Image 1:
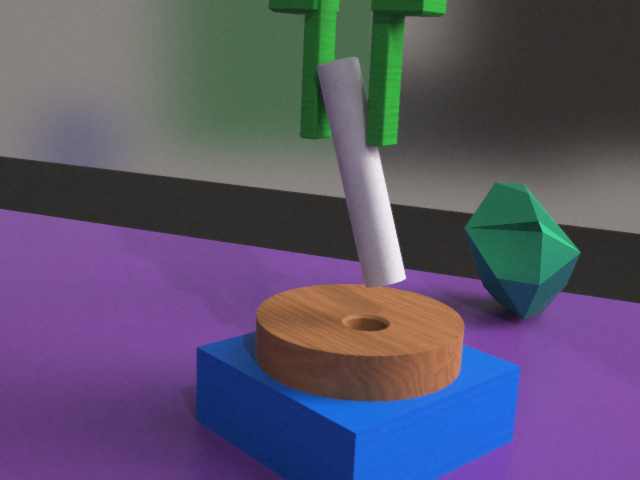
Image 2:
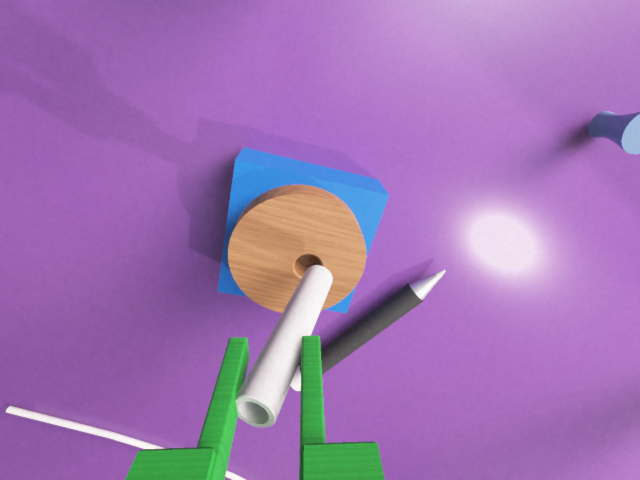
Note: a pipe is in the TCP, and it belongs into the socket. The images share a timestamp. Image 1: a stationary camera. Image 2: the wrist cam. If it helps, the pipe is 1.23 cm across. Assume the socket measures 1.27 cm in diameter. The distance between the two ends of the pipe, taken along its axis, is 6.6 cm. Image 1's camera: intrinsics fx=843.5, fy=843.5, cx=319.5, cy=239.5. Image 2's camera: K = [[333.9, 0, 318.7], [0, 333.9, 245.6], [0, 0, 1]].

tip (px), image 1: x=385, y=282
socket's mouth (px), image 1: x=365, y=322
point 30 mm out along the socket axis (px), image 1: x=371, y=225
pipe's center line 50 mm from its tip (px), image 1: x=349, y=116
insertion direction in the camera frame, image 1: [-0.04, 0.97, 0.25]
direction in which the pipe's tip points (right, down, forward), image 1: [0.22, 0.97, 0.09]
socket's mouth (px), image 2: x=307, y=267
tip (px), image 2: x=318, y=277
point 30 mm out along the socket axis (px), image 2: x=309, y=307
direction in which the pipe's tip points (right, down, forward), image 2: [0.26, -0.46, 0.85]
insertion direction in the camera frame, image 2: [-0.05, -0.47, 0.88]
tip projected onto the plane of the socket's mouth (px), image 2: x=317, y=262
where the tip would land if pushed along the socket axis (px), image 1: x=382, y=323
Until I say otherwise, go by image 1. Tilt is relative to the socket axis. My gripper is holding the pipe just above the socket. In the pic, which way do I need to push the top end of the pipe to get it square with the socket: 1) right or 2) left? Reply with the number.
1
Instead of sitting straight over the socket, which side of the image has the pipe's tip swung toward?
Right
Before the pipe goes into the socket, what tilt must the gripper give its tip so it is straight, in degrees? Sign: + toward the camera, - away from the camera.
-8.5°
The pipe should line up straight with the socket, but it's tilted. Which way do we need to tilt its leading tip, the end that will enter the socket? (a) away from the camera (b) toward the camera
a
